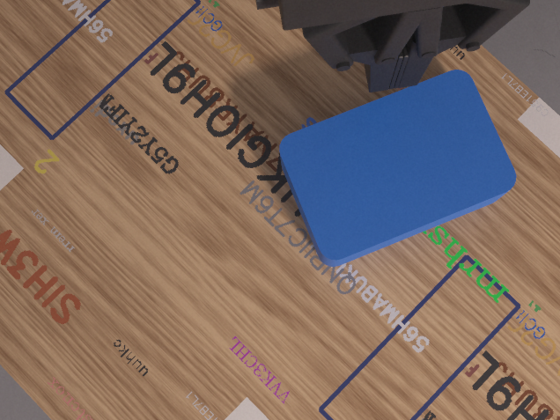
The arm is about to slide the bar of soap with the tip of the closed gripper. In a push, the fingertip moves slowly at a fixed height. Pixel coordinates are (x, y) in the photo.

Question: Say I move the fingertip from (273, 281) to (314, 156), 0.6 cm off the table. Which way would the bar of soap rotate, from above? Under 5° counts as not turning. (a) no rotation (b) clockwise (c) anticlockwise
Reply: b
